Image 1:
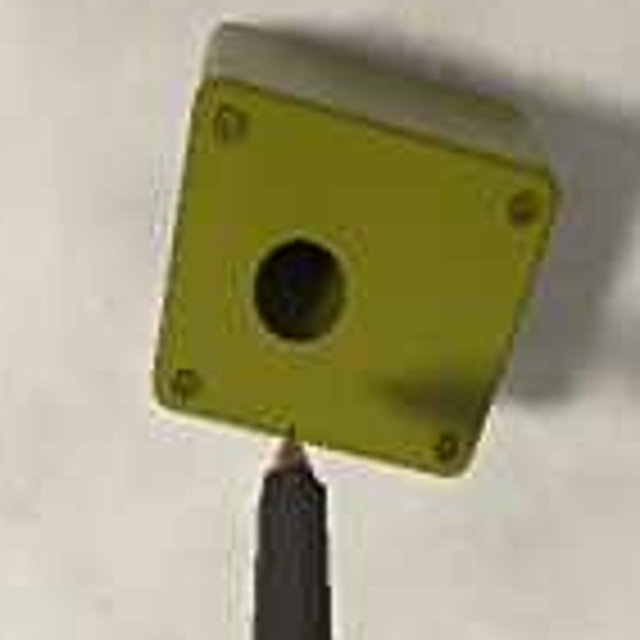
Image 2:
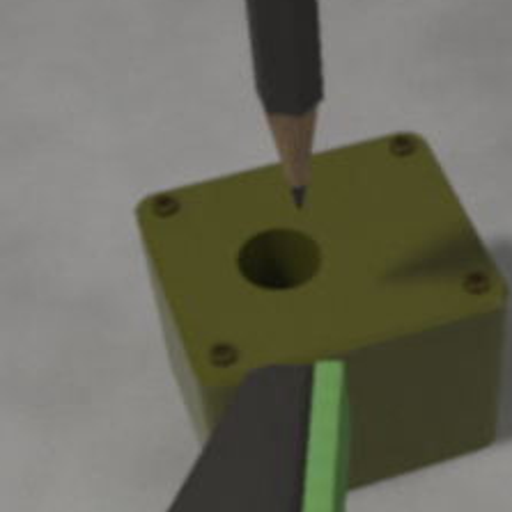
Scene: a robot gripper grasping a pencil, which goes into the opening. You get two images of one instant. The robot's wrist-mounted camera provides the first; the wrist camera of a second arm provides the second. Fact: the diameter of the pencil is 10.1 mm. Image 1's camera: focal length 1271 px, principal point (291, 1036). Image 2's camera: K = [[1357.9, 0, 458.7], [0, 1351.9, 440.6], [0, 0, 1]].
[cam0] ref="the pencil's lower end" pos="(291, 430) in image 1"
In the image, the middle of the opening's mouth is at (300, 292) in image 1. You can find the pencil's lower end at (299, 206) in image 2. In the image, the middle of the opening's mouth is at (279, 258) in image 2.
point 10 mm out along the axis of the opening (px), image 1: (300, 314)
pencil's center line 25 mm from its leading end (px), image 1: (291, 503)
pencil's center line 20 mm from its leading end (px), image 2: (291, 109)
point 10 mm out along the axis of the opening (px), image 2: (274, 218)
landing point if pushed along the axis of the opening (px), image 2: (309, 305)
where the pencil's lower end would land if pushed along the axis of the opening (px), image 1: (291, 373)

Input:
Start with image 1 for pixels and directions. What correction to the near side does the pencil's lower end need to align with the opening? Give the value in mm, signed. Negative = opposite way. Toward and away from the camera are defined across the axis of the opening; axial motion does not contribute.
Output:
+12.1

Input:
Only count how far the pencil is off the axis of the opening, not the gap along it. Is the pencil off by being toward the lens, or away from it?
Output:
Away from the lens, 12.1 mm.

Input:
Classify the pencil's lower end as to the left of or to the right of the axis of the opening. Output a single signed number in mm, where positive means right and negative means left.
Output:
-1.5

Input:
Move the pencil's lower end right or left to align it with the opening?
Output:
right

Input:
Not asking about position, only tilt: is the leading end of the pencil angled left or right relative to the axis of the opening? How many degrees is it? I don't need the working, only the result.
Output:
0 degrees

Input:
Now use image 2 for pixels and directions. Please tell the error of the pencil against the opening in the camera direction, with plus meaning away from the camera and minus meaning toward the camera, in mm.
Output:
-11.4 mm
